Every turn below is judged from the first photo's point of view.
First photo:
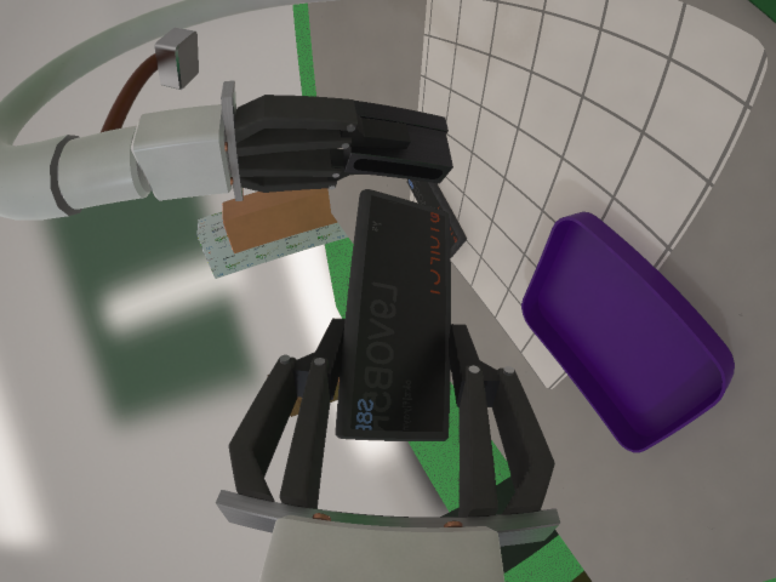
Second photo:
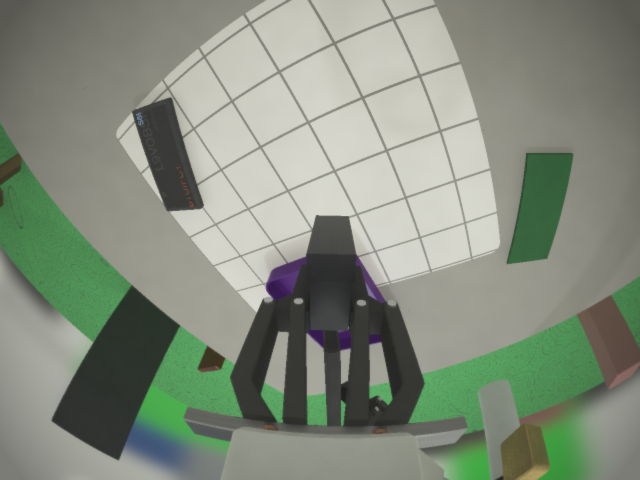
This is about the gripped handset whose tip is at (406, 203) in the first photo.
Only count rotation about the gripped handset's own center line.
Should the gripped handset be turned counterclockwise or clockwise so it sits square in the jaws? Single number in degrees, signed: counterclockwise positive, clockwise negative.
22

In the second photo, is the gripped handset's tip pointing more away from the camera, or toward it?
Toward

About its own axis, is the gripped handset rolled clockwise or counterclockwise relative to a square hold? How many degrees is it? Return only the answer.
22° clockwise
